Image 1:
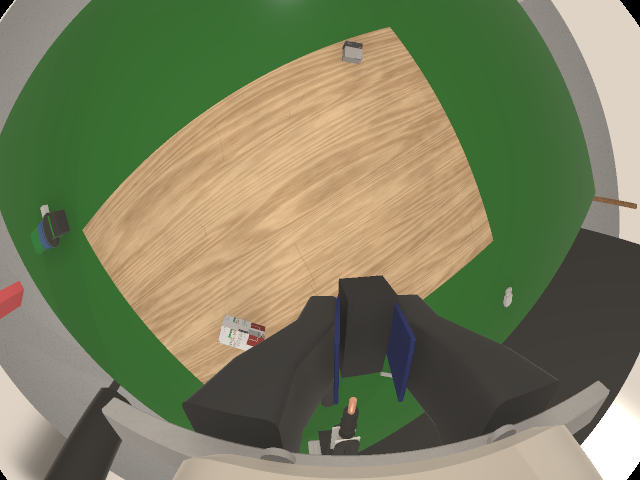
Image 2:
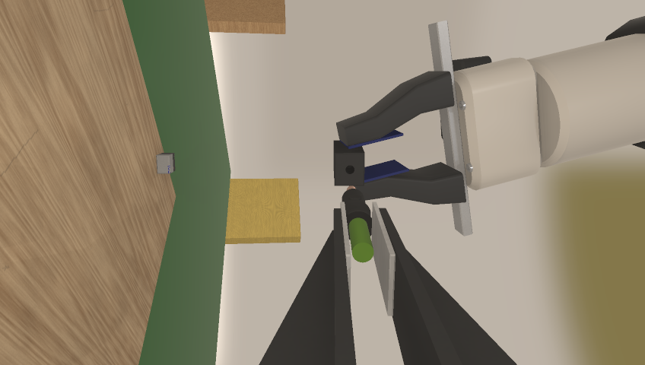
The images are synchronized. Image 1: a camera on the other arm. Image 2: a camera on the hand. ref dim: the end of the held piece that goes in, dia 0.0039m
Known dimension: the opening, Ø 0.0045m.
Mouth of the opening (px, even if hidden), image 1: [357, 363]
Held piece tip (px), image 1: [353, 399]
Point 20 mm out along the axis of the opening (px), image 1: [353, 390]
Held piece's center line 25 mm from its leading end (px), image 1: [349, 421]
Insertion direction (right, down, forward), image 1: [-0.01, -0.94, -0.35]
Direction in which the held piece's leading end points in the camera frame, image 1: [-0.01, -0.94, -0.35]
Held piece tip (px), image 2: [351, 190]
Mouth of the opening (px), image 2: [349, 169]
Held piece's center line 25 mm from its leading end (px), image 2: [354, 209]
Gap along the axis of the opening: 30.9 mm
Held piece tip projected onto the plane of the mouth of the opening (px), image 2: [347, 172]
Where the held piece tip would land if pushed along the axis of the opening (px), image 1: [359, 361]
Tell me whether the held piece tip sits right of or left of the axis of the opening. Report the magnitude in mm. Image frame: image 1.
0.8 mm right
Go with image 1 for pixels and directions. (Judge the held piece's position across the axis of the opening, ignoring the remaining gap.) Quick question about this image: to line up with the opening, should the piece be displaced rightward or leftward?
It should be displaced leftward.
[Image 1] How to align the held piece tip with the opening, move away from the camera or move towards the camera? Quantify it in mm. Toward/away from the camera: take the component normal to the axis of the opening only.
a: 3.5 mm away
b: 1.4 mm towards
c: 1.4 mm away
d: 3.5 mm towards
b
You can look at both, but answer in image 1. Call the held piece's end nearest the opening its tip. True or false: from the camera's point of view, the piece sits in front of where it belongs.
False
